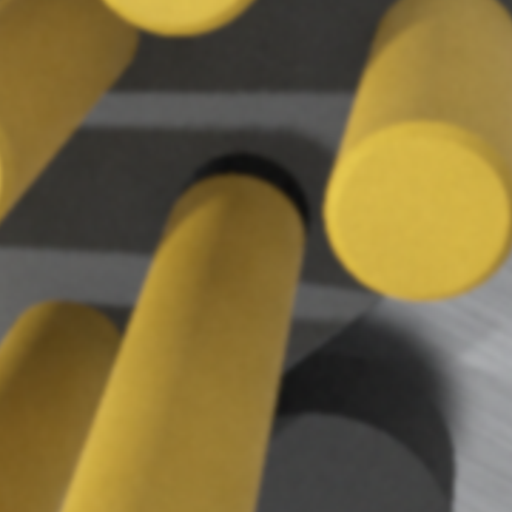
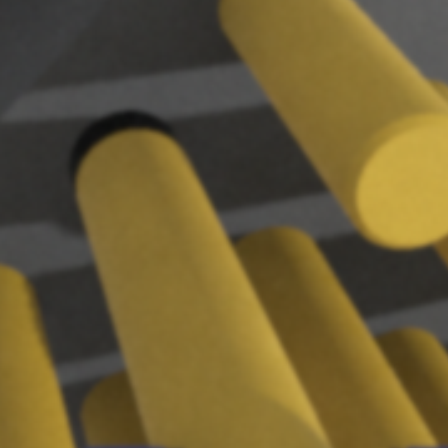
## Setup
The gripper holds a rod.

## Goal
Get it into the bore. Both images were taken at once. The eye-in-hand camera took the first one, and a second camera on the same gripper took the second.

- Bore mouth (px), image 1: [243, 216]
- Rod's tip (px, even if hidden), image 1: [235, 234]
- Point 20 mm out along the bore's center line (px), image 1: [220, 267]
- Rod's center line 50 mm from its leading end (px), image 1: [183, 424]
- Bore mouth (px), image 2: [125, 162]
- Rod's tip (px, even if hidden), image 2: [133, 181]
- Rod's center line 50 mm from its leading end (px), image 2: [192, 330]
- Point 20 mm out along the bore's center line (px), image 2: [149, 219]
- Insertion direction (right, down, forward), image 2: [-0.26, -0.43, 0.87]
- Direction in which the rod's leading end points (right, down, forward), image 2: [-0.22, -0.36, 0.91]
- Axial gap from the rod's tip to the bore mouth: 7 mm
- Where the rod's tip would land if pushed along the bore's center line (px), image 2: [125, 161]
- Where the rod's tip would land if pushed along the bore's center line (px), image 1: [243, 217]
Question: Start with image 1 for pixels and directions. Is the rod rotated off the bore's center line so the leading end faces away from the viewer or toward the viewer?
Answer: Toward
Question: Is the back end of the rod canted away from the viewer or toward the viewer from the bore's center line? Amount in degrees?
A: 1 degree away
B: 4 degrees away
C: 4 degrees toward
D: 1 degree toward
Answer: B
